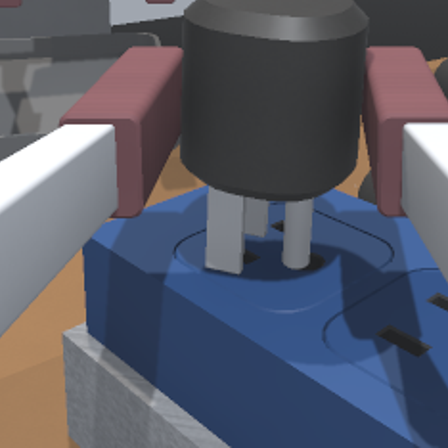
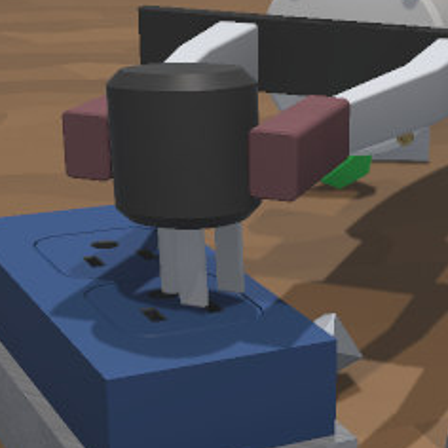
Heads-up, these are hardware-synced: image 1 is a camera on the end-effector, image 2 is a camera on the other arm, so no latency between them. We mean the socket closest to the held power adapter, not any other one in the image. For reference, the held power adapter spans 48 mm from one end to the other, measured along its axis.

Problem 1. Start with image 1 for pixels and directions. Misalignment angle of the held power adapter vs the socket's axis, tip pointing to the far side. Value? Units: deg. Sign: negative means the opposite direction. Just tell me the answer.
4
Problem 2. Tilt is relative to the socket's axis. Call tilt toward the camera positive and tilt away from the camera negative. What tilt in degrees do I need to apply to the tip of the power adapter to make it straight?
+4°
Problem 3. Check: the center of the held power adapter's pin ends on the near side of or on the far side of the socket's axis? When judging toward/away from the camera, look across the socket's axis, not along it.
Near side
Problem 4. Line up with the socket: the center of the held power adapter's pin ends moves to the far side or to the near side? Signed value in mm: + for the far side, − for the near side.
3.6
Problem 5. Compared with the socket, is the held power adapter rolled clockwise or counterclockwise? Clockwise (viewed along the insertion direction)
Counterclockwise
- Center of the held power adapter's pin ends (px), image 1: (264, 256)
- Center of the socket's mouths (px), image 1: (283, 250)
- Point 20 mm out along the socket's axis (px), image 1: (282, 146)
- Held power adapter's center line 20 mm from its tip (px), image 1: (269, 153)
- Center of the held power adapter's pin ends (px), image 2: (194, 295)
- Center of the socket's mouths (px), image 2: (172, 302)
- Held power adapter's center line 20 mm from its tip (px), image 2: (188, 203)
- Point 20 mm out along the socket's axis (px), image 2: (170, 212)
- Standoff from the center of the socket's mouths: 0.8 mm
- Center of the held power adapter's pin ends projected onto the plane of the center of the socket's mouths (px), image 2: (194, 298)
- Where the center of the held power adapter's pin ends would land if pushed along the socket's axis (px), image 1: (264, 260)
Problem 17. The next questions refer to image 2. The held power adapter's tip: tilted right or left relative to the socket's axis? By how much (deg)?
2° right
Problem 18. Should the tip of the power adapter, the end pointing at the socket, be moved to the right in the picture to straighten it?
No
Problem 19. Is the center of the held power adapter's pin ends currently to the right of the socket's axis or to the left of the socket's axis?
Right
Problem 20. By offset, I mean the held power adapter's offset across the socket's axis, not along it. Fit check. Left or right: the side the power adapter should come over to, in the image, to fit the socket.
Left
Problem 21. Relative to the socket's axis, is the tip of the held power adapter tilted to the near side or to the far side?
Near side
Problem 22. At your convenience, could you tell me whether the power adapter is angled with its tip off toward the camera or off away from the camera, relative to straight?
Toward
